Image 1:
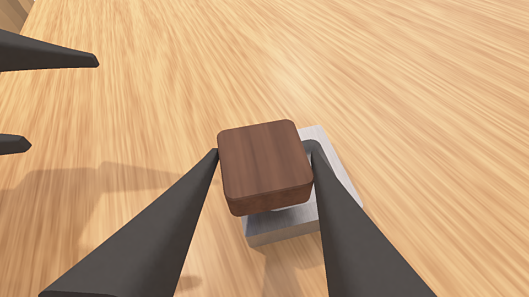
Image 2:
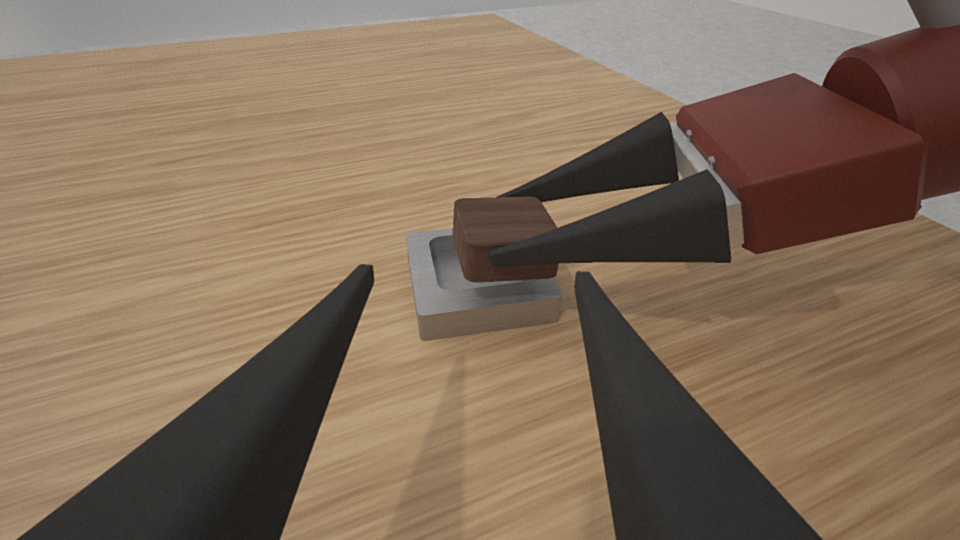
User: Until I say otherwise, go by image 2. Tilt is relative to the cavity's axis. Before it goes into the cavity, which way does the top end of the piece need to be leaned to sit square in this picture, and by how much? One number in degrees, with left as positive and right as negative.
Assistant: 4°

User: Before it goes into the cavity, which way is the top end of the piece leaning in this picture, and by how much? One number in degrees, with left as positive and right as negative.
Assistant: -4°

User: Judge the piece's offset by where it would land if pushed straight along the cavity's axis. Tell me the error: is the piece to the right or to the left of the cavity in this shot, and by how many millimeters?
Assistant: To the right, 13.3 millimeters

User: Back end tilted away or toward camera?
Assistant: away

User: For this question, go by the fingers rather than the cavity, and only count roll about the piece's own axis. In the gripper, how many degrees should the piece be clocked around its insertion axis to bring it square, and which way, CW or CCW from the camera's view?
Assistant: 15° CW

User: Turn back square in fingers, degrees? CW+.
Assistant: +15°

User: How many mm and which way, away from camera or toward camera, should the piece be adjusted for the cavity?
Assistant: 19.2 mm away from the camera.

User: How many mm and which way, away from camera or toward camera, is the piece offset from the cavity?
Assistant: 19.2 mm toward the camera.
